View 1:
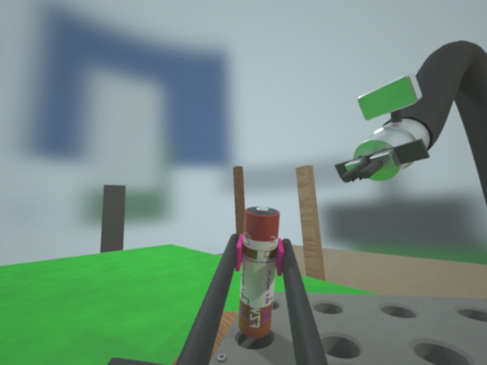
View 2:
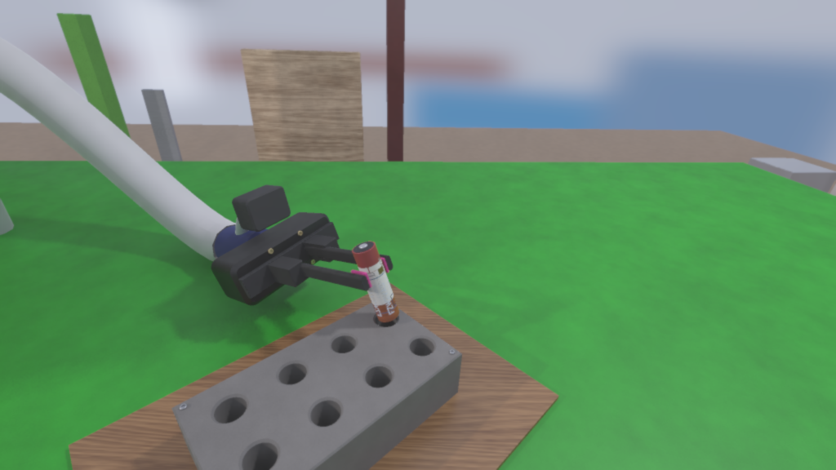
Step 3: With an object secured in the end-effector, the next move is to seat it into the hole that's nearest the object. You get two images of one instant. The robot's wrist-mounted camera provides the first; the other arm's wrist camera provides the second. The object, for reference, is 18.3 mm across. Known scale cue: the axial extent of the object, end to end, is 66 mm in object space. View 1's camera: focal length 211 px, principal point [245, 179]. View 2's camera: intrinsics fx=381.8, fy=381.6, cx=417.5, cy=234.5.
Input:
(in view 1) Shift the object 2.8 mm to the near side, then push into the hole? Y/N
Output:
No. Tilt the object's upper end 6.7° left and 15.9° to the far side, pivoting on its bottom. Then make that move, and slide it straight in.
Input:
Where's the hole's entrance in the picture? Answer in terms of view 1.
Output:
[254, 336]
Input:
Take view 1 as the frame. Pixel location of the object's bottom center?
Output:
[254, 324]
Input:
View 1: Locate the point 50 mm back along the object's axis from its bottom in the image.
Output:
[260, 238]
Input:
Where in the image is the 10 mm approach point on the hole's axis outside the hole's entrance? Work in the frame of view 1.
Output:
[253, 316]
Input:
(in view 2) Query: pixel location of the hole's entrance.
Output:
[386, 318]
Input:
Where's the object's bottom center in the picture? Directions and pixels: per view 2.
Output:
[388, 315]
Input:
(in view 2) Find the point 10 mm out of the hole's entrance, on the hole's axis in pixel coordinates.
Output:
[386, 308]
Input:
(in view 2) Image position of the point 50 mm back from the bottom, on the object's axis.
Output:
[369, 263]
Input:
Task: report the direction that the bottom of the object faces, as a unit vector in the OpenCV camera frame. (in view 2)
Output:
[0.26, 0.87, 0.41]
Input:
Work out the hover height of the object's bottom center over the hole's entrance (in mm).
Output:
4.7 mm
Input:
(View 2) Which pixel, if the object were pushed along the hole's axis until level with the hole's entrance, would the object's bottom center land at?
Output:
[388, 319]
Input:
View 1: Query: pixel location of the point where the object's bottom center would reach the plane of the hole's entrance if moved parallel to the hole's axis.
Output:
[255, 333]
